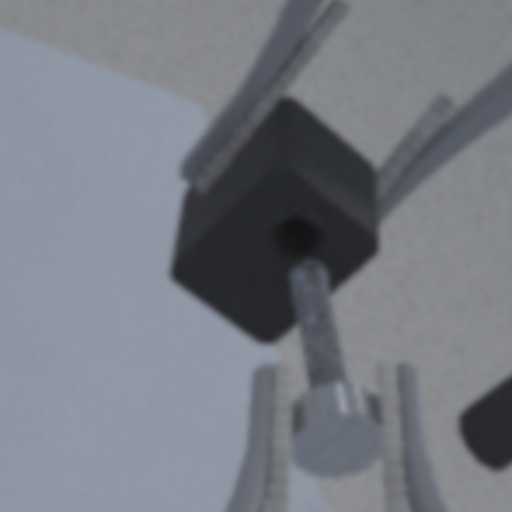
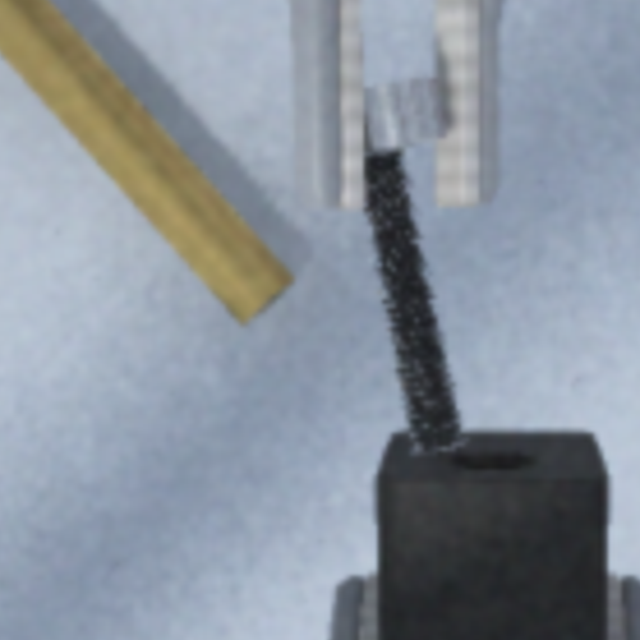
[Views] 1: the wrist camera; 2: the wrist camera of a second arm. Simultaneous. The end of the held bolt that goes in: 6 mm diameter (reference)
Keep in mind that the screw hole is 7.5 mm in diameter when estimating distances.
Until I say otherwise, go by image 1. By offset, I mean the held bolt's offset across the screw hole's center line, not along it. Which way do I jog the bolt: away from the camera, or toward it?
toward
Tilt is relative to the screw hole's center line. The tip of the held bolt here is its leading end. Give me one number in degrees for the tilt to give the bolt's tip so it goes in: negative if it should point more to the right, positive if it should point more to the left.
-8°
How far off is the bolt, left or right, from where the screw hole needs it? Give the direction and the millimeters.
2.1 mm right
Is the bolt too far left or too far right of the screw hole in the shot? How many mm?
Right, 2.1 mm
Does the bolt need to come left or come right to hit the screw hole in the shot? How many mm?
Left, 2.1 mm
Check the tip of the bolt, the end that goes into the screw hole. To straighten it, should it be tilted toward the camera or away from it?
Away from it
